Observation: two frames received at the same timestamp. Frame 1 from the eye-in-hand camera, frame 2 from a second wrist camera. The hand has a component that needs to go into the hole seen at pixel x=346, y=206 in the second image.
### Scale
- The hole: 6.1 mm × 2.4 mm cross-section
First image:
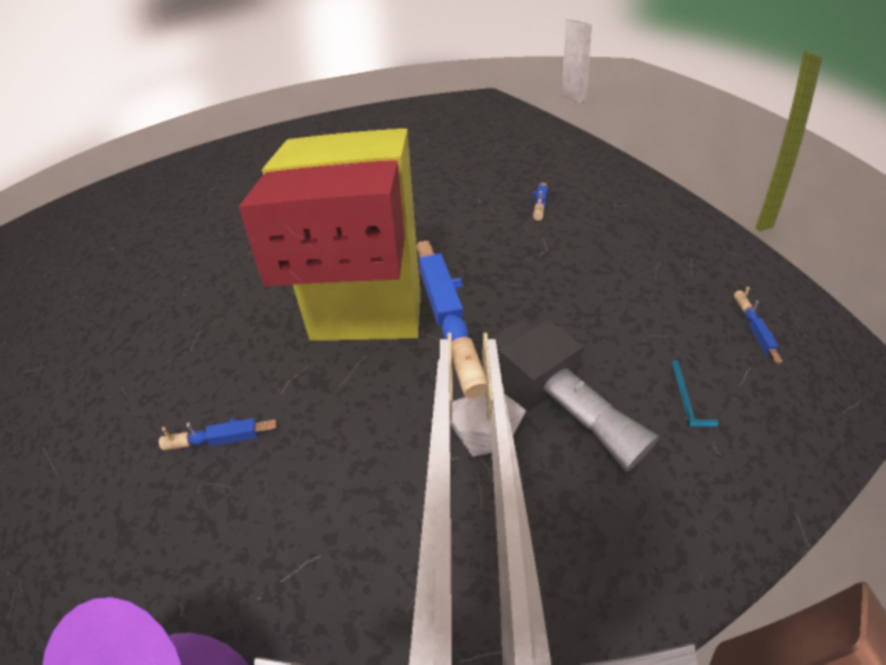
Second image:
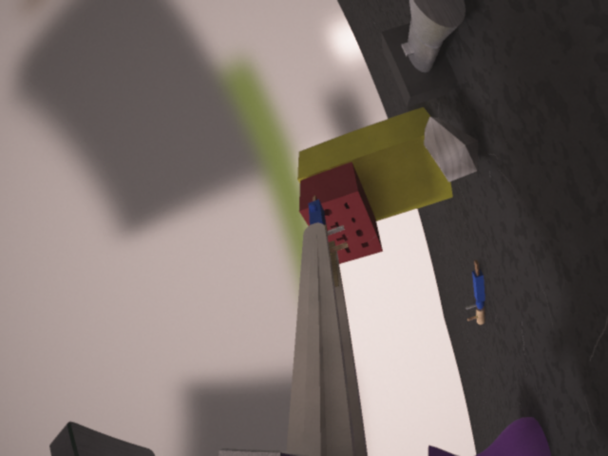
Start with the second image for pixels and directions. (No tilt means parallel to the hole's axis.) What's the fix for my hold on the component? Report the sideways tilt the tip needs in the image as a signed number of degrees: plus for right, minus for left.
3°

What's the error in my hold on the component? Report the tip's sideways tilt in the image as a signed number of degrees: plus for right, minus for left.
-3°

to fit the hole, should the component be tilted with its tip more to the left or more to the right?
right

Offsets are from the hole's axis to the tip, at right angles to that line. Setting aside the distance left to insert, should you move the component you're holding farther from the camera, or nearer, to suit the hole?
Farther

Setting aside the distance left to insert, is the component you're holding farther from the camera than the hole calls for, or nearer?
Nearer

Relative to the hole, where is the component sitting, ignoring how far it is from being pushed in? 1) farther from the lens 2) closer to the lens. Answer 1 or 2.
2

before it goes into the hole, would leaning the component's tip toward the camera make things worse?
no

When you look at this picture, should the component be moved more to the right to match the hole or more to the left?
right

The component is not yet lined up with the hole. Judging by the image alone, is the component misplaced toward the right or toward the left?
Toward the left

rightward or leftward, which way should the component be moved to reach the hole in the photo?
rightward
